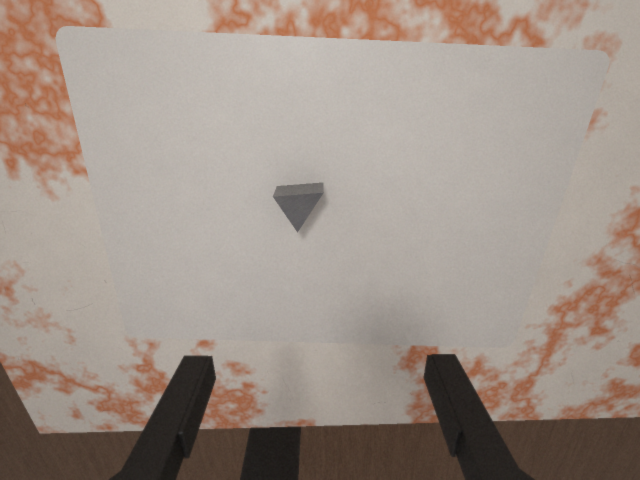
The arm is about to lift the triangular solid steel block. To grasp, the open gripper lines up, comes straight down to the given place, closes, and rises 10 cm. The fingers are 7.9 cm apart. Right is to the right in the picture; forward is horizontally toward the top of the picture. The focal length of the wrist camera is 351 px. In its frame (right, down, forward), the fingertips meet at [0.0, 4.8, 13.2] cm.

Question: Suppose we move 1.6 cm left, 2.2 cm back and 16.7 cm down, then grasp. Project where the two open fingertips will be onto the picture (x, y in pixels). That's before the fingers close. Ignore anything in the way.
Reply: [252, 236] and [347, 236]

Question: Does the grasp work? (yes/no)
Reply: no

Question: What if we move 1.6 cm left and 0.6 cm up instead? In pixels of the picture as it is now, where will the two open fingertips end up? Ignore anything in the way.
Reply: [164, 380] and [384, 379]

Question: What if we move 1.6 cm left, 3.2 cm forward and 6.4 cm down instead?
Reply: [209, 224] and [366, 223]

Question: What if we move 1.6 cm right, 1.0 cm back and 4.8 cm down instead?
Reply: [273, 311] and [427, 311]

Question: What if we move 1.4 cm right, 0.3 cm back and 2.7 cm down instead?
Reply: [262, 328] and [438, 327]
